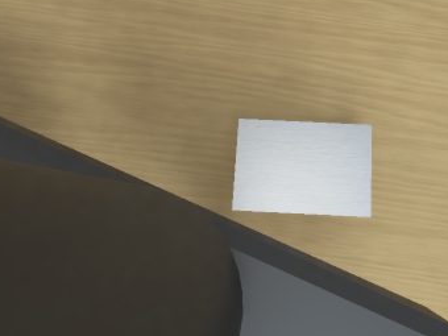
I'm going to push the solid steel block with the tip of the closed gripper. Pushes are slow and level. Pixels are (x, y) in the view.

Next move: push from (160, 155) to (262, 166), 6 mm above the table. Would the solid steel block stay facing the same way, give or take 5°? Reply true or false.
true
